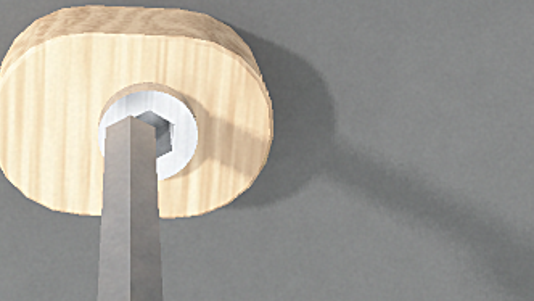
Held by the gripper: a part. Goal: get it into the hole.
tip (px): [130, 138]
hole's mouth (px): [147, 136]
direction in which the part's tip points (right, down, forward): [0.00, -0.34, 0.94]
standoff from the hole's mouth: 7.3 mm
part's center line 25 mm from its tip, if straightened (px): [135, 267]
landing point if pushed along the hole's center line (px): [129, 110]

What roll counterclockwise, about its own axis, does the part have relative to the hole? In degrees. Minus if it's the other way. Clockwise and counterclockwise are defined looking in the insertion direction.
+3

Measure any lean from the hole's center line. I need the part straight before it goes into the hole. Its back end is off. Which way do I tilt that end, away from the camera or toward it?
Toward the camera.

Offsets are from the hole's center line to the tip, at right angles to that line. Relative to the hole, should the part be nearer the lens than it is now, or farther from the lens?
Farther

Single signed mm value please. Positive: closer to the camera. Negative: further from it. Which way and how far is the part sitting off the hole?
3.5
